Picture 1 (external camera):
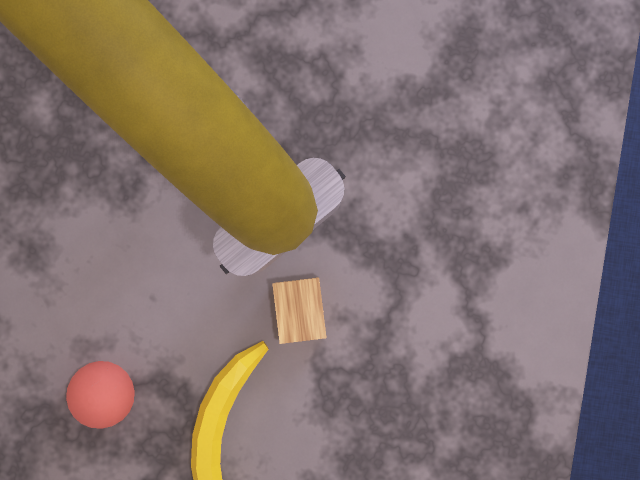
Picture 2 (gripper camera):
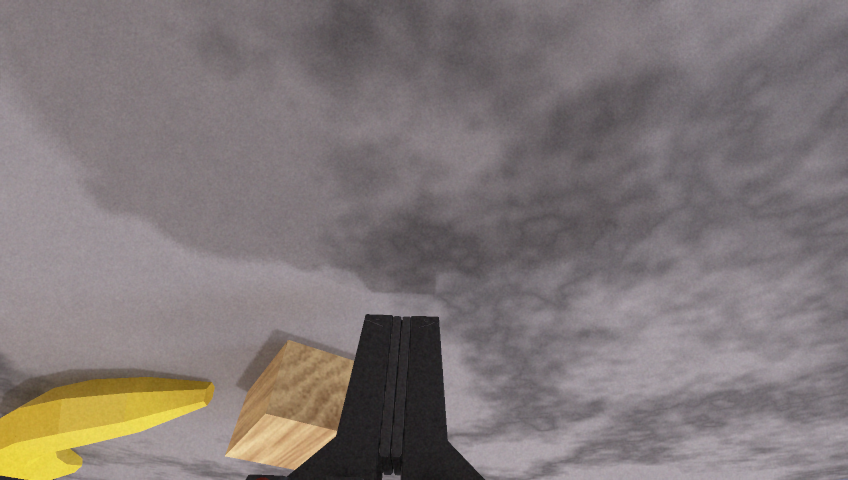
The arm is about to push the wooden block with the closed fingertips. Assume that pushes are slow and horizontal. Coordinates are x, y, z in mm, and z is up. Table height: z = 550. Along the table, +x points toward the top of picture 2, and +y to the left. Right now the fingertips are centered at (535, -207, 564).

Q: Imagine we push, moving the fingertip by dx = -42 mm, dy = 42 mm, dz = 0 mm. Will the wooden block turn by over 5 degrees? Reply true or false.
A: true

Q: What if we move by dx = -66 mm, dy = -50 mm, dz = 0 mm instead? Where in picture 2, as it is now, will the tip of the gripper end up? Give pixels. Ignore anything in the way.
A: (540, 426)

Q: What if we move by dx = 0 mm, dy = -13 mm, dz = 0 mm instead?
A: (451, 331)

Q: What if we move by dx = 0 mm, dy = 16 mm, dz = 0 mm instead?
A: (342, 328)

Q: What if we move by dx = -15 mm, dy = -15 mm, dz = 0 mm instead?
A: (454, 359)
